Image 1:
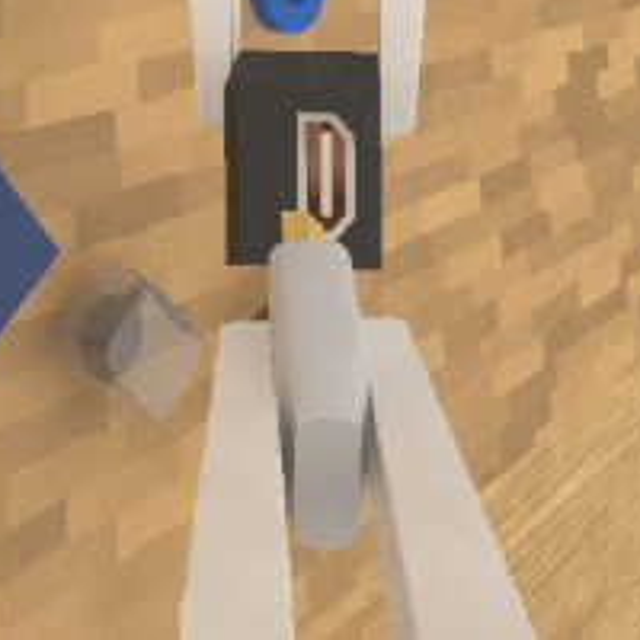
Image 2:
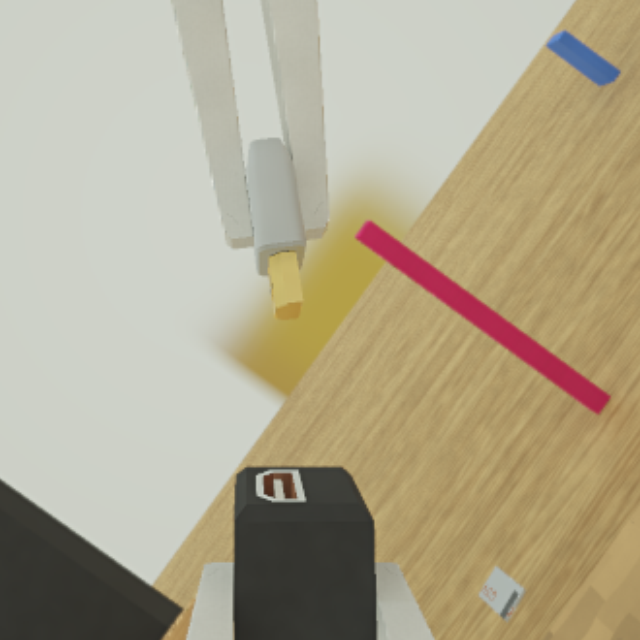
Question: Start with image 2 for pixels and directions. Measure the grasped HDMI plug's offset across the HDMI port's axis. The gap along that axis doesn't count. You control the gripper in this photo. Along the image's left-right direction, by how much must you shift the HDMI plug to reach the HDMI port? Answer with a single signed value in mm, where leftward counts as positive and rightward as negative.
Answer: +2.0 mm

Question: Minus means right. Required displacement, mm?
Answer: 2.0 mm

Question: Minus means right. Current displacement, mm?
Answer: -2.0 mm

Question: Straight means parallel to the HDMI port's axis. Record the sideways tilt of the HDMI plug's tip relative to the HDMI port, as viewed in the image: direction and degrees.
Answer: Right, 7.3°

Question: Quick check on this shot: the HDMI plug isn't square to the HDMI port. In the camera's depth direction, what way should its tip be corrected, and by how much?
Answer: Away from the camera, 14.6°

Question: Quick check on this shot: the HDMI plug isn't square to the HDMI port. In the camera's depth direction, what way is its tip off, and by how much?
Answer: Toward the camera, 14.6°

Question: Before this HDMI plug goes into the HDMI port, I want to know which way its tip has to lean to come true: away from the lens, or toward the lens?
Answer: Away from the lens
